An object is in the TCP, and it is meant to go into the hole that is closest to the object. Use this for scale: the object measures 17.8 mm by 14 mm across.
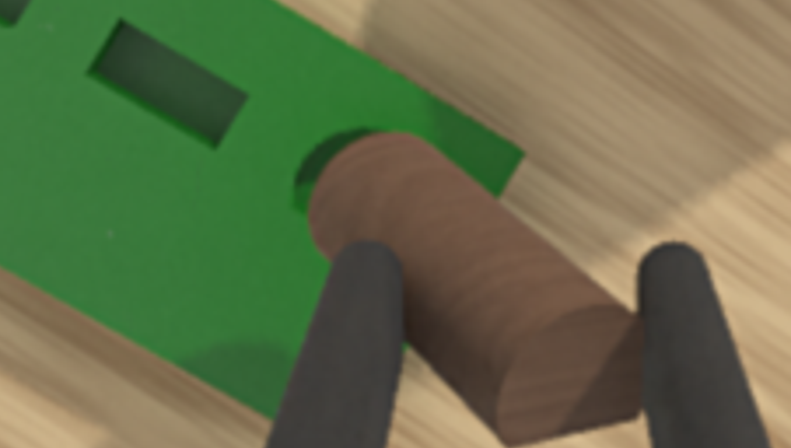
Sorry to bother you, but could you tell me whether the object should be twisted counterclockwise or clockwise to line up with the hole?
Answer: Clockwise

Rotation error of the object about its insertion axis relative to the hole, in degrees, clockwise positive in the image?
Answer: -32

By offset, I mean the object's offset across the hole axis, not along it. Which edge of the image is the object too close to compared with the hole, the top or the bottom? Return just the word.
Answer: top

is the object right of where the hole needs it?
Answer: yes

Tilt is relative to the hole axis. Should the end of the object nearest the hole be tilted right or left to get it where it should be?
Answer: right

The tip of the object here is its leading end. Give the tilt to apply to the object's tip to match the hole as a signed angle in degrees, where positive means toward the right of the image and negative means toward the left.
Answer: +24°

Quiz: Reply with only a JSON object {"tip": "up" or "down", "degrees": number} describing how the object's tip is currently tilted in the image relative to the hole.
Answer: {"tip": "up", "degrees": 17}

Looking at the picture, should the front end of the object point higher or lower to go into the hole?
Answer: lower
